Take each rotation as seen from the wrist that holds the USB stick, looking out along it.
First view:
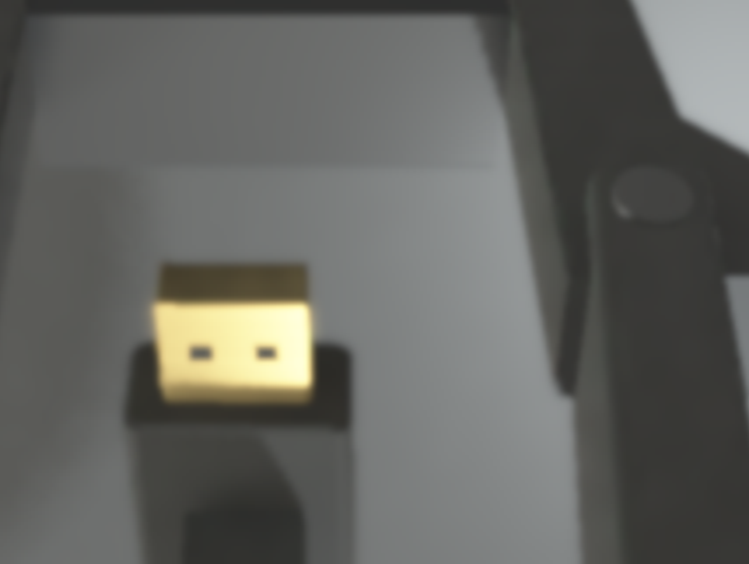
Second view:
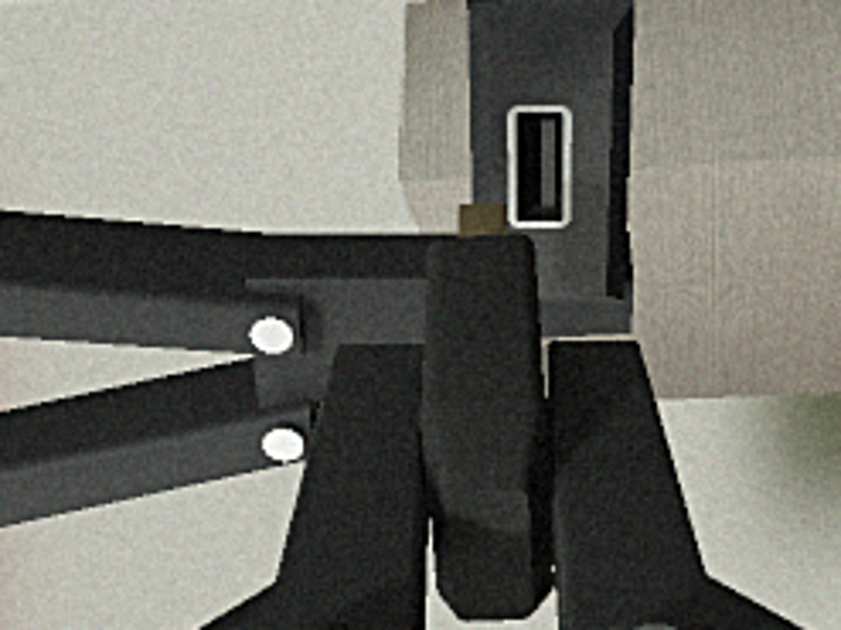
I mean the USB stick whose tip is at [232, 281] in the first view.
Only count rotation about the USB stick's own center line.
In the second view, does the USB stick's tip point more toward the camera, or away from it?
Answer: Away

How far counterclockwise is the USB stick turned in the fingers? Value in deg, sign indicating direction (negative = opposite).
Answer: 2
